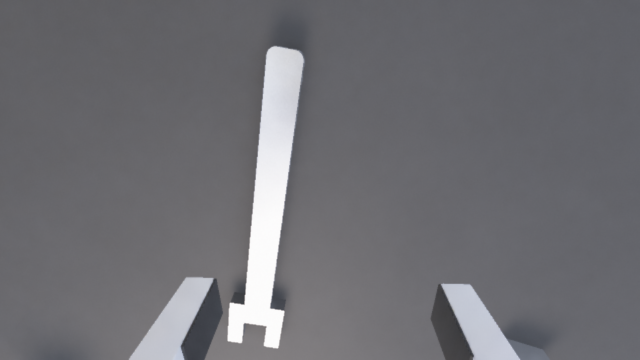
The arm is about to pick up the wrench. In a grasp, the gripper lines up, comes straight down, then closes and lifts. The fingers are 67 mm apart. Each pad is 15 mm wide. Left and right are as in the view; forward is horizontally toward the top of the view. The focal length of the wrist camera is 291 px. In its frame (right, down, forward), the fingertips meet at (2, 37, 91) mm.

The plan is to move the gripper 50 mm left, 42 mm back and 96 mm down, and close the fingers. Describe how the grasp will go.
It's held firmly, and lifts cleanly.

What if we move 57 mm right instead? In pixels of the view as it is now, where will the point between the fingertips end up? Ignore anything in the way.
(512, 303)
